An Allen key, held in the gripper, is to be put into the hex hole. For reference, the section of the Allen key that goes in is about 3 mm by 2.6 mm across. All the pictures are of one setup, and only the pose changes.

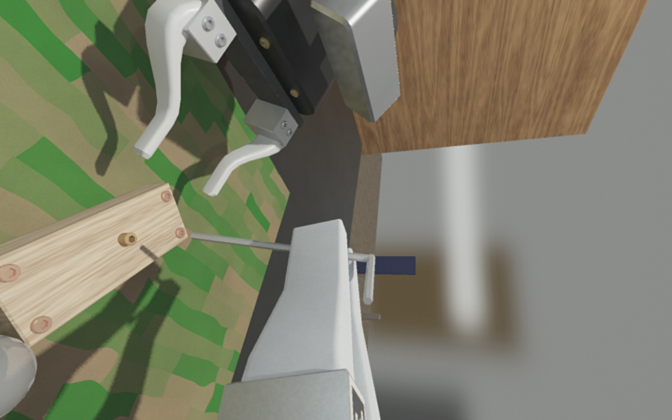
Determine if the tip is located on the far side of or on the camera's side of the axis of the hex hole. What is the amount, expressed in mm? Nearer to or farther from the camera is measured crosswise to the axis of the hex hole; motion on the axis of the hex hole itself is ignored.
far side, 3.3 mm
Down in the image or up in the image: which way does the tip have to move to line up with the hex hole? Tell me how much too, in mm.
down, 0.9 mm
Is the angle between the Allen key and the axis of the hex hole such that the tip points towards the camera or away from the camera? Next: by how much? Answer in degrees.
towards, 12 degrees
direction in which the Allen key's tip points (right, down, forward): [-0.99, -0.11, 0.11]

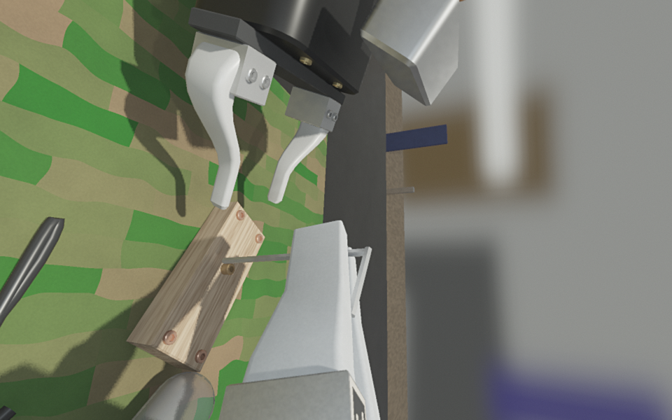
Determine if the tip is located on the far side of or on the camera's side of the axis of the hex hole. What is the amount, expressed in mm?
camera's side, 8.9 mm
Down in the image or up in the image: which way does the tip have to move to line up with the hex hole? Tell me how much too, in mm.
down, 4.0 mm
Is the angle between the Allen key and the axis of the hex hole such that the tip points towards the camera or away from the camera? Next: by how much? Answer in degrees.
away, 4 degrees
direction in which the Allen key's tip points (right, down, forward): [-0.88, 0.12, 0.46]

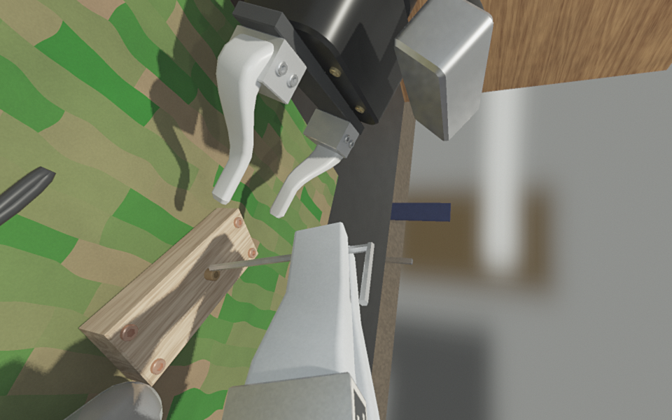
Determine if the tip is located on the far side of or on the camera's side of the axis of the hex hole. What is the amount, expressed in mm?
camera's side, 4.7 mm
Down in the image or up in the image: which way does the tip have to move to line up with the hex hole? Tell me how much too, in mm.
down, 2.7 mm
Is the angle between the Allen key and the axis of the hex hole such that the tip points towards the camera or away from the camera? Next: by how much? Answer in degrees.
towards, 2 degrees
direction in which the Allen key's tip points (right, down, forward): [-0.94, 0.16, 0.31]

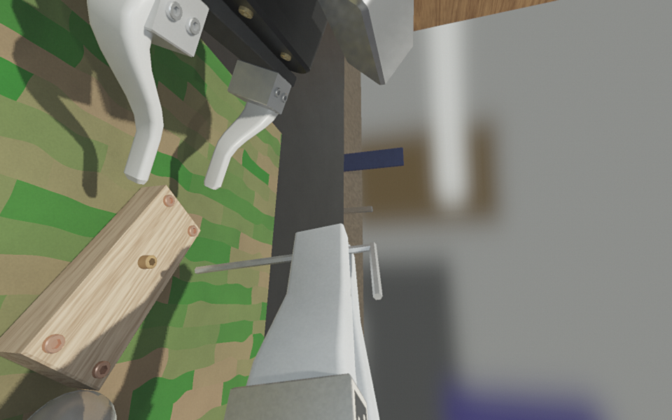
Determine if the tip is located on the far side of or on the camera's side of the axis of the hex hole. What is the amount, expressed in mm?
far side, 5.6 mm
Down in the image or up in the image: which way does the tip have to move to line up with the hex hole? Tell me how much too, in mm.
up, 4.0 mm
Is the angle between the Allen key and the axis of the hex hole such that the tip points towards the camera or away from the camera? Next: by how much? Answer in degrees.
towards, 8 degrees
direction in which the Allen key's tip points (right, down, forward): [-0.98, 0.15, 0.13]

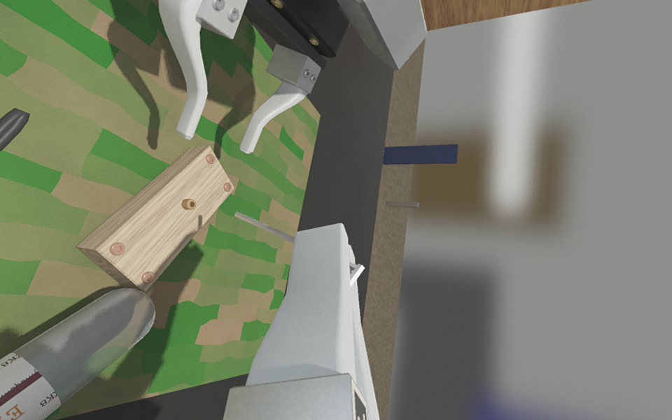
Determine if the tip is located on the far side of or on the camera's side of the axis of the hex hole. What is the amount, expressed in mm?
far side, 3.2 mm
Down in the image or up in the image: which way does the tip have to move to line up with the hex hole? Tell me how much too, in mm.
up, 3.8 mm
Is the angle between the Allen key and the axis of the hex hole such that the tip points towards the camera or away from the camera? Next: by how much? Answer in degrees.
away, 11 degrees
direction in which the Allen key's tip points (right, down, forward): [-0.78, -0.26, 0.57]

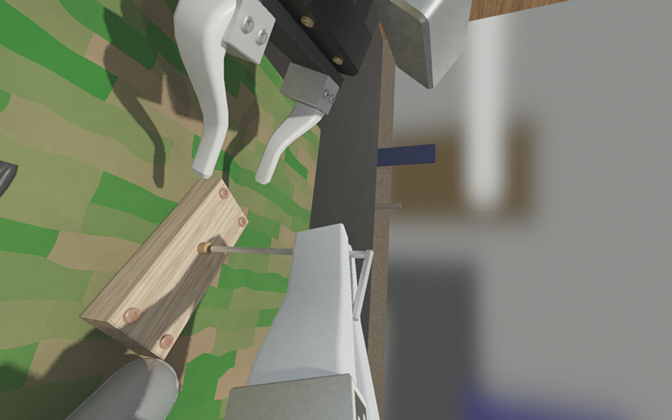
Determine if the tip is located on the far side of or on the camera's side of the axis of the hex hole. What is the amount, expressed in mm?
0.0 mm
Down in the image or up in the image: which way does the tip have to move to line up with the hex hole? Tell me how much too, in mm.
0.0 mm
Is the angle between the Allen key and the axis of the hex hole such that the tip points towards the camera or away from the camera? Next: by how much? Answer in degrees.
0 degrees
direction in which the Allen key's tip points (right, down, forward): [-0.93, 0.01, 0.36]

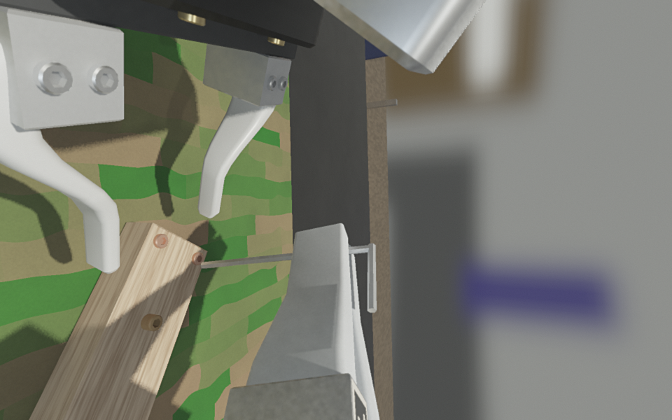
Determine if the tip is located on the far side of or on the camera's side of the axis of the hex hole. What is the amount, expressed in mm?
far side, 15.5 mm
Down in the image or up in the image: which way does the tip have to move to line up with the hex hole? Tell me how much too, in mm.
down, 24.2 mm
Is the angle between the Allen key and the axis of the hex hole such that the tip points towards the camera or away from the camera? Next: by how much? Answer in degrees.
towards, 6 degrees
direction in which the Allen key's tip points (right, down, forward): [-0.97, 0.13, 0.22]

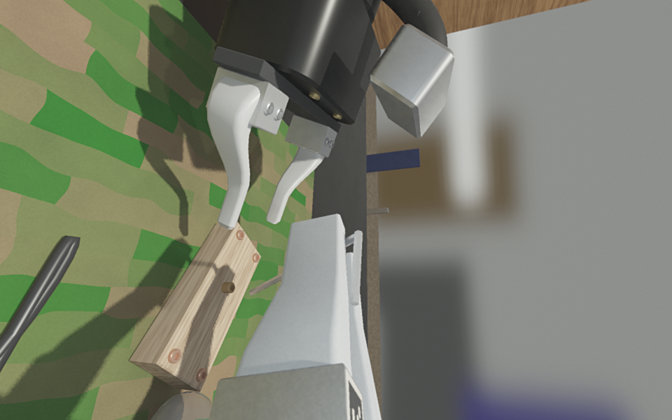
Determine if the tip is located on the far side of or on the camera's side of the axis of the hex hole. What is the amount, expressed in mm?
camera's side, 0.8 mm
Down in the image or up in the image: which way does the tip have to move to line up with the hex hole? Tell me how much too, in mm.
up, 2.4 mm
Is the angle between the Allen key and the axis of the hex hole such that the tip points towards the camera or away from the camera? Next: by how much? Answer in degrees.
away, 26 degrees
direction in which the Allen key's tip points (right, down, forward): [-0.68, 0.43, 0.59]
